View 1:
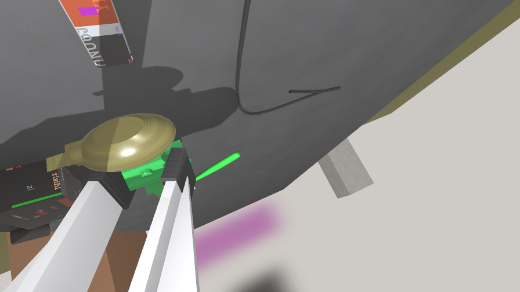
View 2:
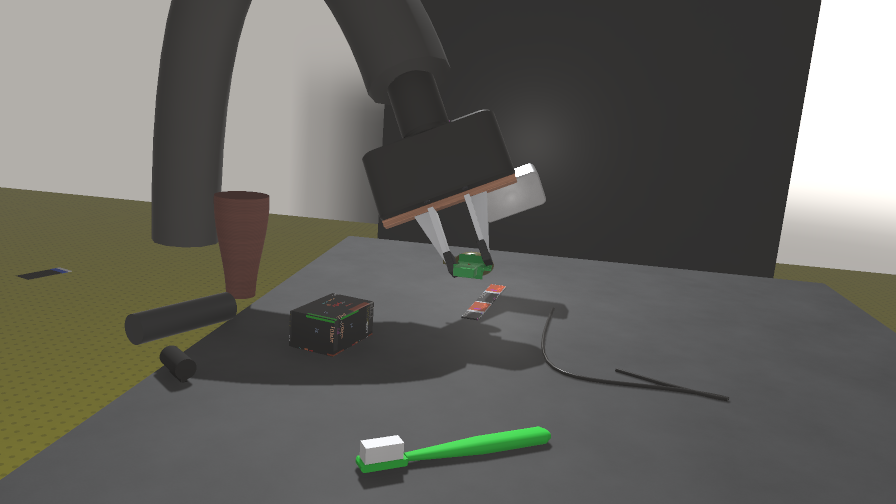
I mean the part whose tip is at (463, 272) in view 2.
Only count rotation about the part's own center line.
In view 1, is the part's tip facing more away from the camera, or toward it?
Away

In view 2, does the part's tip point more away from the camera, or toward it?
Toward

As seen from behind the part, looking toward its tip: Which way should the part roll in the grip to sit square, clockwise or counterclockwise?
Clockwise
